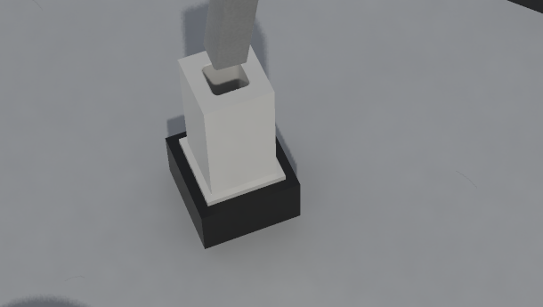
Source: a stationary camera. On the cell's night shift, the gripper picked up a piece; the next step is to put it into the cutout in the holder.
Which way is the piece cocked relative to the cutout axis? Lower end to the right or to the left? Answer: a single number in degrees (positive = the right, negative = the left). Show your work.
Lower end at [225, 53]
20 mm back along its center line: [232, 6]
If it were straight, that would be at [221, 1]
The difference has a component of 10.9 px to the right
At about 4.07 px/mm, that's 10.9 / 4.07 = 2.7 mm
Its back end leans asin(2.7 / 20) = 8° that way, so its lower end points to the left
So: -8

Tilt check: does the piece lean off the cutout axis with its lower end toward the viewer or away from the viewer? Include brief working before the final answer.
Lower end at [225, 53]
20 mm back along its center line: [232, 6]
If it were straight, that would be at [221, 1]
The difference has a component of 5.2 px toward the viewer
At about 3.11 px/mm, that's 5.2 / 3.11 = 1.7 mm
Its back end leans asin(1.7 / 20) = 5° that way, so its lower end points away from the viewer
So: away

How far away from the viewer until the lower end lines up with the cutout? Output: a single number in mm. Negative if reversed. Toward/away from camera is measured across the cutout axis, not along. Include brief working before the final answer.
Lower end at [225, 53], cutout at [225, 75]
Gap along the axis ≈ 10.4 mm
Pushed straight in, it lands at [226, 78]
Its miss has a component of 2.5 px toward the viewer
Scale that way ≈ 2.99 px/mm
Offset = 2.5 / 2.99 = 0.8 mm
So: 0.8

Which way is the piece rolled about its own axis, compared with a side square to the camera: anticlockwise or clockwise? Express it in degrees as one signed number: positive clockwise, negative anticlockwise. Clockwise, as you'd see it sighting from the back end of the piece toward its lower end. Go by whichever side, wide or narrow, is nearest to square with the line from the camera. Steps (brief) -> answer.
Across its lower end, its midline runs from [208, 57] to [241, 48]
Square to the camera, that would run from [207, 50] to [242, 56]
So it's rolled about 29° anticlockwise
So: -29

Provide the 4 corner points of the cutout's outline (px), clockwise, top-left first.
[200, 67], [236, 55], [251, 83], [214, 96]

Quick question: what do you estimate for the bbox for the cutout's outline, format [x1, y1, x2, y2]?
[200, 55, 251, 96]

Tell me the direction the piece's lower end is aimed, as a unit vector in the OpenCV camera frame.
[-0.15, 0.47, 0.87]

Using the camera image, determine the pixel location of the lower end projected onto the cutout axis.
[223, 50]
